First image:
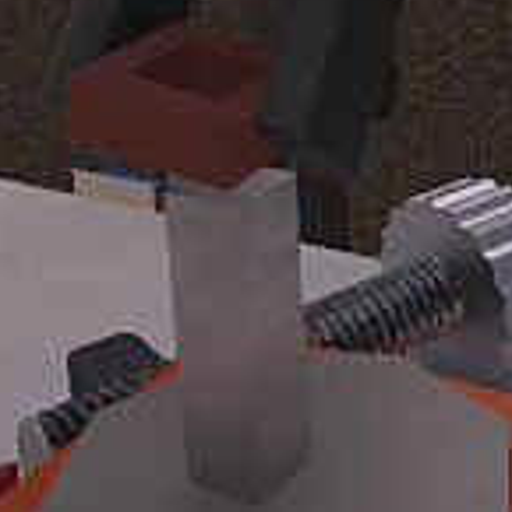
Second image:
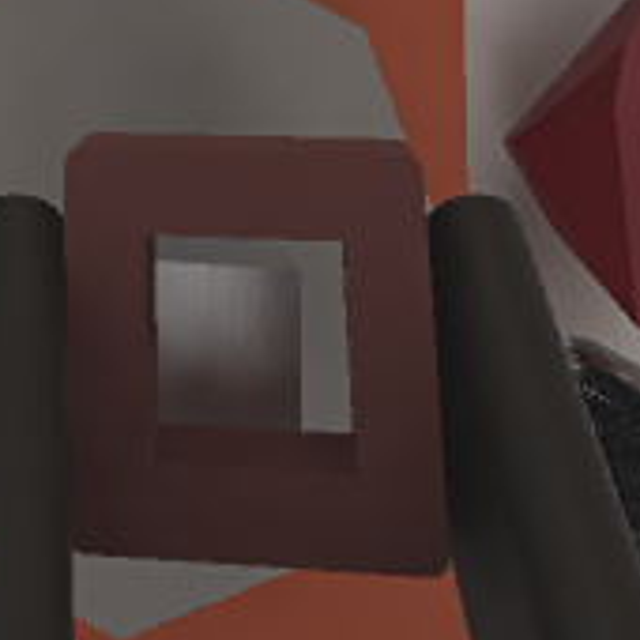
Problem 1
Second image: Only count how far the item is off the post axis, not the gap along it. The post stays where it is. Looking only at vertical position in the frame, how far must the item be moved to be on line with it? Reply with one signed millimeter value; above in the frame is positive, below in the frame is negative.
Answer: -4.9 mm
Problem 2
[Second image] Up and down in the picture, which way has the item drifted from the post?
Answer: Up
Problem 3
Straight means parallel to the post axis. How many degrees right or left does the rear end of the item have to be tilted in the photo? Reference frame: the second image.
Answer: 9° right.
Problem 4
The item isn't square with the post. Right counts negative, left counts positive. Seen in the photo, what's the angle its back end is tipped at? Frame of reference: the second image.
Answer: 9°
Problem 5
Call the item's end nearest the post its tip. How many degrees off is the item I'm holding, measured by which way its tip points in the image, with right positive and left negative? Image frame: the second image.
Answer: 9°
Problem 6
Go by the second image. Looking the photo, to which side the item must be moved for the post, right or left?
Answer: Left
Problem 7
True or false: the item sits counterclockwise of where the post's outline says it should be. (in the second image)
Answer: True.
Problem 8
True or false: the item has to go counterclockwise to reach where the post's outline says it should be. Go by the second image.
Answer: False.
